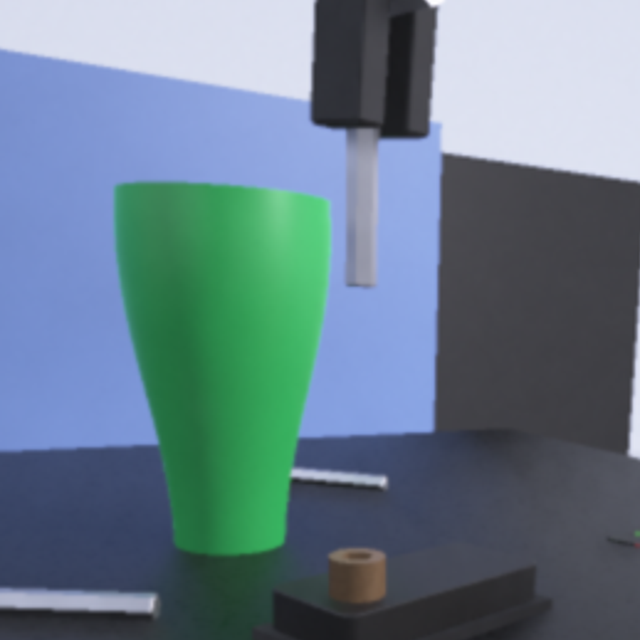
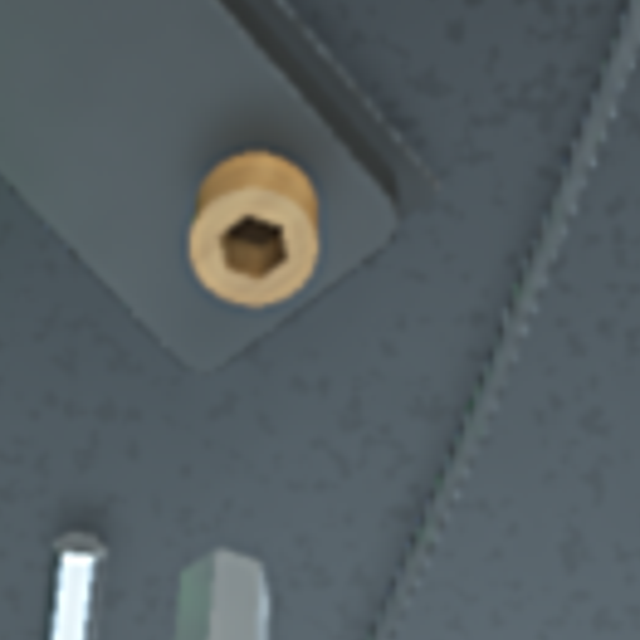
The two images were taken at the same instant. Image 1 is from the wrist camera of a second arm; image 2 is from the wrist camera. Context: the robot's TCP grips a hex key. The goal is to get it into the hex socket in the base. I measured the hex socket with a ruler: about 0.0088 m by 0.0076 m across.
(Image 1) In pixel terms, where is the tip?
[360, 287]

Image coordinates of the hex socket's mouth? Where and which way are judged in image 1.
[357, 555]

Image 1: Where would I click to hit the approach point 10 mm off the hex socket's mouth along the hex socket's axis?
[357, 519]

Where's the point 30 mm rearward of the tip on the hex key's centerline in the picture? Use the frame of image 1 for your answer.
[362, 162]

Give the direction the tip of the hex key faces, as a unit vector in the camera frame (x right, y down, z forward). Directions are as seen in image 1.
[-0.04, 0.98, 0.19]

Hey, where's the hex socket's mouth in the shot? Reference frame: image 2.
[253, 247]

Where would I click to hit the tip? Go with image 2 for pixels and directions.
[225, 582]

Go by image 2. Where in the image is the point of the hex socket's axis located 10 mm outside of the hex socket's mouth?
[250, 284]

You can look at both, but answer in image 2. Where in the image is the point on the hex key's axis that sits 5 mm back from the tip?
[222, 615]

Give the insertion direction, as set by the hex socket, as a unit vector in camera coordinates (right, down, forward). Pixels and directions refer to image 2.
[0.06, -0.52, 0.85]

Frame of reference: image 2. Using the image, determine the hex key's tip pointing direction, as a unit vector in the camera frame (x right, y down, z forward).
[0.06, -0.52, 0.85]

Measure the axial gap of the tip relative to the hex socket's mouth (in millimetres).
70 mm

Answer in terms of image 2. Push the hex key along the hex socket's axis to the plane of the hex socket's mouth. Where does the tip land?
[252, 247]

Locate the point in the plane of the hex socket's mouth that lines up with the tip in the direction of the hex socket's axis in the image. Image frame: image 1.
[357, 555]

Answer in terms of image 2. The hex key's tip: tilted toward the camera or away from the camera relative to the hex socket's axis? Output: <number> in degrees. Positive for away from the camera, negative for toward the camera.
0

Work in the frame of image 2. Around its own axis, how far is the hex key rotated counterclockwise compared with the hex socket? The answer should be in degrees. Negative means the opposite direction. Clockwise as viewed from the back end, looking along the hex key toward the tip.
0

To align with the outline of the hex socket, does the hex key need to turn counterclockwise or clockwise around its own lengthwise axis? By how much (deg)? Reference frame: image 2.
0 degrees

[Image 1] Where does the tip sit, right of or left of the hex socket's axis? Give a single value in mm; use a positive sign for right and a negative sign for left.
0
